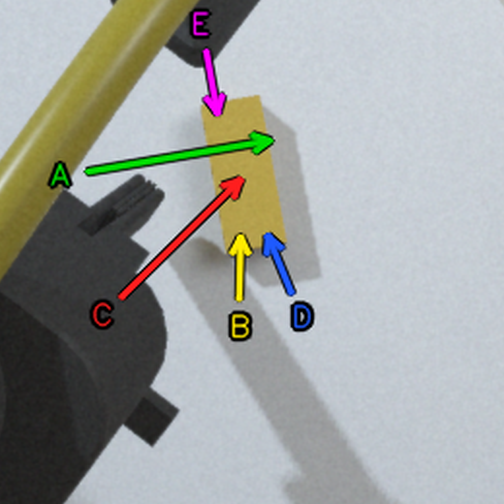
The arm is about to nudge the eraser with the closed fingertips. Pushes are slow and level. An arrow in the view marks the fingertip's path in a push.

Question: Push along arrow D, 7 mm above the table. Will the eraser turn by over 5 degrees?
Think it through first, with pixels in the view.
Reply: The push goes from (291, 292) to (268, 236).
In the view, it goes mostly up.
The center of mass is at (242, 174).
The push's line passes through the center of mass.
Pushing up, through the center of mass, slides it with almost no turn.
Answer: No
